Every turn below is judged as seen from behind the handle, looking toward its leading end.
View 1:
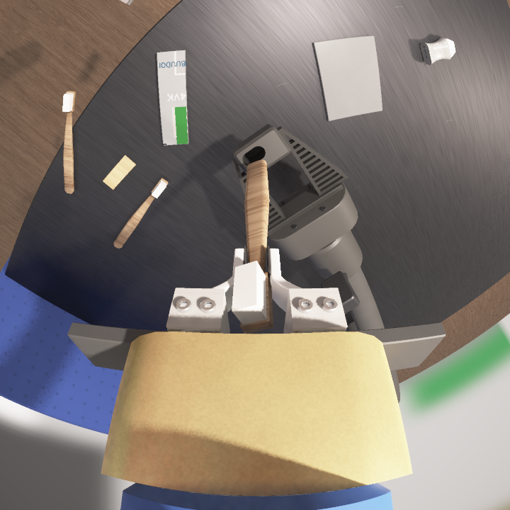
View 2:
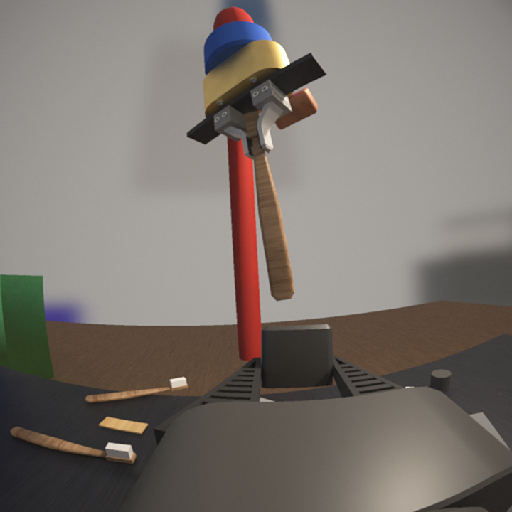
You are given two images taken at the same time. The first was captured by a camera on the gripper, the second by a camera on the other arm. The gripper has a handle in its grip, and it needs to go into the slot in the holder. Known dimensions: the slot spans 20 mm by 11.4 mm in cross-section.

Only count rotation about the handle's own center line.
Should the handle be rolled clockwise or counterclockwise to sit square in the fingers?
Clockwise
